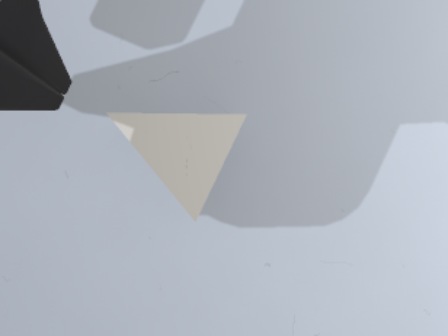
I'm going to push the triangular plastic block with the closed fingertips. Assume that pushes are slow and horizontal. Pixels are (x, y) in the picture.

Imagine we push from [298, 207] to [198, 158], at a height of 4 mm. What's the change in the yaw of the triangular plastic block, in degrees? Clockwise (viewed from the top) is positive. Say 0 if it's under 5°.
0

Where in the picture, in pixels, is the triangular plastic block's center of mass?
[182, 151]
